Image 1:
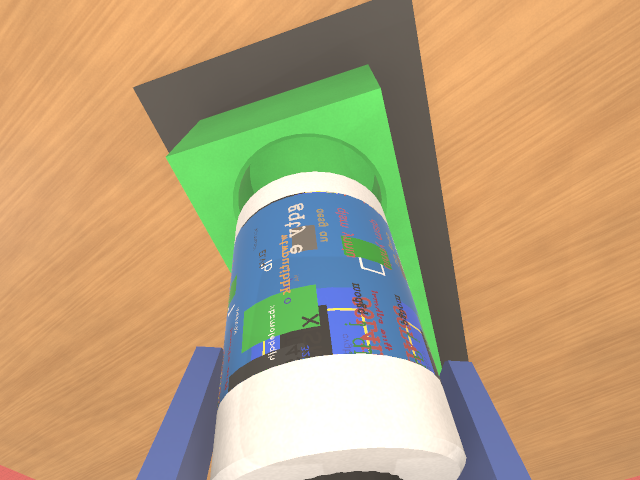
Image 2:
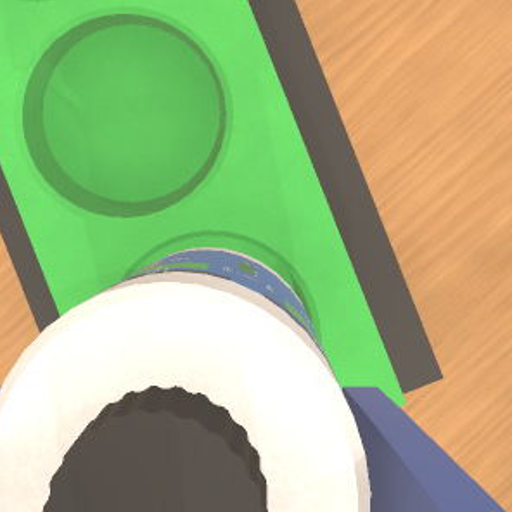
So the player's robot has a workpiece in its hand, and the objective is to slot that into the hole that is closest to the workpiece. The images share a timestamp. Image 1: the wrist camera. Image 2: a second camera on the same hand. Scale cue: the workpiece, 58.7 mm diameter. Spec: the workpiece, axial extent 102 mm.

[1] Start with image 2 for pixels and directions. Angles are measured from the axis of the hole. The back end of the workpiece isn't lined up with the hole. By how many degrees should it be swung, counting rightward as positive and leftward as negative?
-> +5°
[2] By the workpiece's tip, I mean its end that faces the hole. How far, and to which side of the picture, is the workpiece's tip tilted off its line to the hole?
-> 5° to the right
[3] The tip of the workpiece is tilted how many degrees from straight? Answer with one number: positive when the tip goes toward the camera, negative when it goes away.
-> -10°
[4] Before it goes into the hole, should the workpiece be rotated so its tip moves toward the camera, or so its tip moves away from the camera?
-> It should be rotated so its tip moves toward the camera.
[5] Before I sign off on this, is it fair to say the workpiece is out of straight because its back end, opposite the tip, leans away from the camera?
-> No
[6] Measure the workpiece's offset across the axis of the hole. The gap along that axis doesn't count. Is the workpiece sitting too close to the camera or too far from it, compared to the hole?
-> Too close
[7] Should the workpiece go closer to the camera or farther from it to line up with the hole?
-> Farther
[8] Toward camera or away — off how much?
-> 2 mm toward the camera.
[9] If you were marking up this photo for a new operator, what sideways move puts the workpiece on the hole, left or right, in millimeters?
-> Right, 1 mm
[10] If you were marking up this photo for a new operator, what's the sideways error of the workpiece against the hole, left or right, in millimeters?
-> Left, 1 mm
